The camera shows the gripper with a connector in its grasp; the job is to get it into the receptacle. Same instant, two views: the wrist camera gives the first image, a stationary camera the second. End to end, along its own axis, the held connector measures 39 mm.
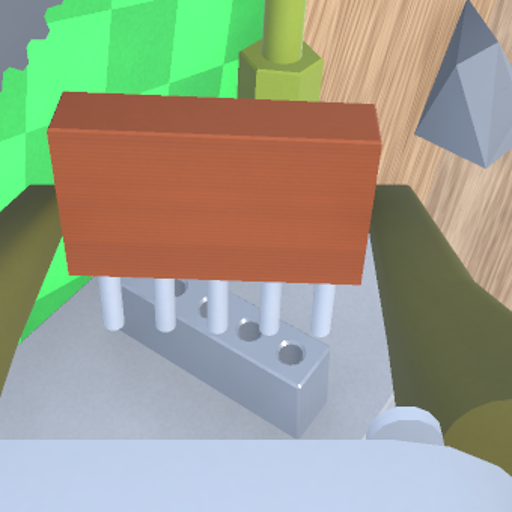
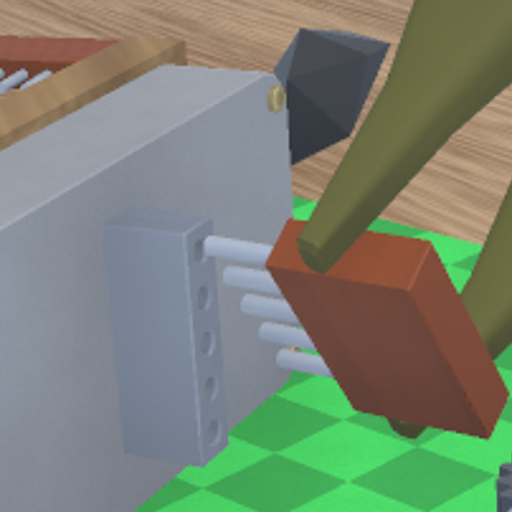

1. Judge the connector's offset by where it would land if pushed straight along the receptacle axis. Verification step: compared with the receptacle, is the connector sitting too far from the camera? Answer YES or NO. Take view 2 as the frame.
YES
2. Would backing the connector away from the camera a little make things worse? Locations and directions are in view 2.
Yes
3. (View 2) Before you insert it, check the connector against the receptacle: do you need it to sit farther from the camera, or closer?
Closer
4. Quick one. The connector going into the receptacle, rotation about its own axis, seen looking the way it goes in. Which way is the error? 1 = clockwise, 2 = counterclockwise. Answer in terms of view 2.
2
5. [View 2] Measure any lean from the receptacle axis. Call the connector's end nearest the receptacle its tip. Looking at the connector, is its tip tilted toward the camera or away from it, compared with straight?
away
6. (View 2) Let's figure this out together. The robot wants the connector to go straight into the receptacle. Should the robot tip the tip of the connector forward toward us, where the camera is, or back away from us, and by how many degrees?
Forward toward us, 5.0 degrees.
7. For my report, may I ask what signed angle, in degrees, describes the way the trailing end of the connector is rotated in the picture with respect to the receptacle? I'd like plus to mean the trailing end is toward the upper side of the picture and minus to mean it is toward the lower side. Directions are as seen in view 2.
-2.4°
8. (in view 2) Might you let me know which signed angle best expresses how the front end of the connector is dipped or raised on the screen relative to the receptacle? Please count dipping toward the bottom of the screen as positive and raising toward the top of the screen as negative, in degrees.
-2.4°
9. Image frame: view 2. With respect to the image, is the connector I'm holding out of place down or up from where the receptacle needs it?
up
